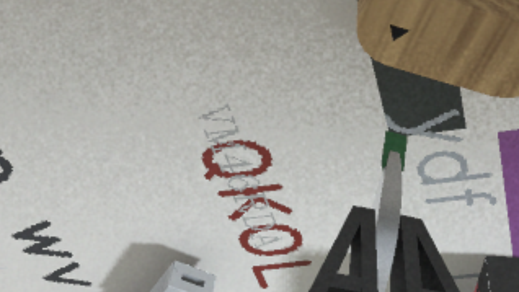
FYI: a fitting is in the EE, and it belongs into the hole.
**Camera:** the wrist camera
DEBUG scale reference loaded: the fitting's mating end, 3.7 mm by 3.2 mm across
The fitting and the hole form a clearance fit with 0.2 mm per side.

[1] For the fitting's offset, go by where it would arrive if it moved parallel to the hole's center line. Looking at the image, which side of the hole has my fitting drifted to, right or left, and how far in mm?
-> Left, 1 mm

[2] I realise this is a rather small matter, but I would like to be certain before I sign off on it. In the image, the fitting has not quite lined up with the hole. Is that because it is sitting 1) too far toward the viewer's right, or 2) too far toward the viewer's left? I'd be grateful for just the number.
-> 2

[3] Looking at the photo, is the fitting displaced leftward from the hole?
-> Yes

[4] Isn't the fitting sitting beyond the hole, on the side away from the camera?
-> Yes

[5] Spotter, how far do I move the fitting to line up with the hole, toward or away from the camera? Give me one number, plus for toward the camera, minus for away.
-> +1 mm

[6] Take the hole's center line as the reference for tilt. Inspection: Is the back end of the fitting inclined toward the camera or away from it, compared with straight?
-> The back end is inclined 2° toward the camera.

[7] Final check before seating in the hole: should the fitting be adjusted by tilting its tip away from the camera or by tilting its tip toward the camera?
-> It should be adjusted by tilting its tip 2° toward the camera.

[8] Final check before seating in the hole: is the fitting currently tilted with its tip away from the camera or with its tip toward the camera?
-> It is tilted with its tip 2° away from the camera.

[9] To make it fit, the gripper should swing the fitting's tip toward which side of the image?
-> Left
